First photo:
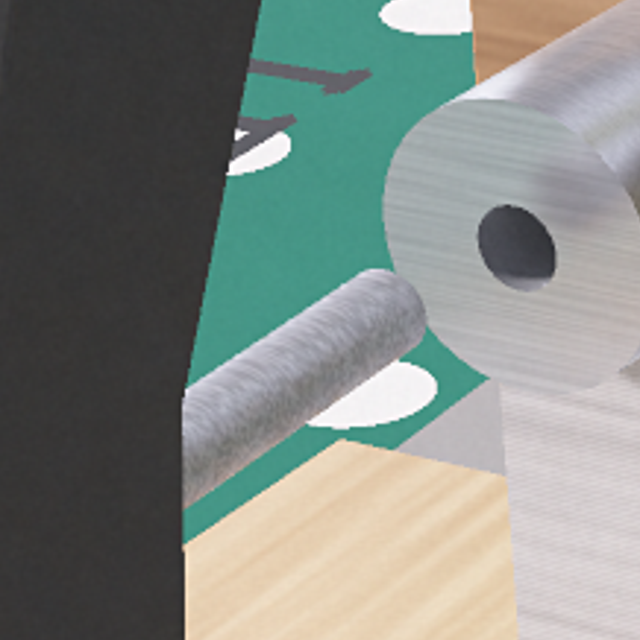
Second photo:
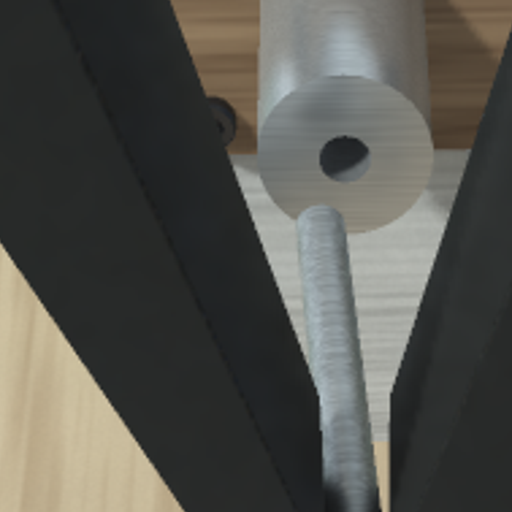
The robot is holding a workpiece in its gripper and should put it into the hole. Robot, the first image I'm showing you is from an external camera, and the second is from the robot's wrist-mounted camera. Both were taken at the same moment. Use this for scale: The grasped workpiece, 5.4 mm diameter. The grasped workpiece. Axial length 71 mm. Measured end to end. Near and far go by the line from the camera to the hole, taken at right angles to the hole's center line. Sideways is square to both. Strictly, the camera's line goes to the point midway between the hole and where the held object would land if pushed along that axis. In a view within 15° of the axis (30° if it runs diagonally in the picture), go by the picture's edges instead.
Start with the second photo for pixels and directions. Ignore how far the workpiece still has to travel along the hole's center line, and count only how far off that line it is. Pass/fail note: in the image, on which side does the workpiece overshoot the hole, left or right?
Left
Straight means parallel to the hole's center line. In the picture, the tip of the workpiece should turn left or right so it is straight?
right
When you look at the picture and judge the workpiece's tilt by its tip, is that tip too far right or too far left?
The tip is too far left.
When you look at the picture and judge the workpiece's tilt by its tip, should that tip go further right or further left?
The tip should go further right.
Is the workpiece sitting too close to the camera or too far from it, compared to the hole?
Too far
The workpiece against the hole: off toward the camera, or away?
away
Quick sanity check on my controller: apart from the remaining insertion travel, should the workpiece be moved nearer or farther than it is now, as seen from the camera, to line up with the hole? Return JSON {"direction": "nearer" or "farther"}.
{"direction": "nearer"}
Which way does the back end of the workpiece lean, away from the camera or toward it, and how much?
Toward the camera, 2 degrees.
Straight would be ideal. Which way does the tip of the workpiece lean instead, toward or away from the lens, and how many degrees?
Away from the lens, 2°
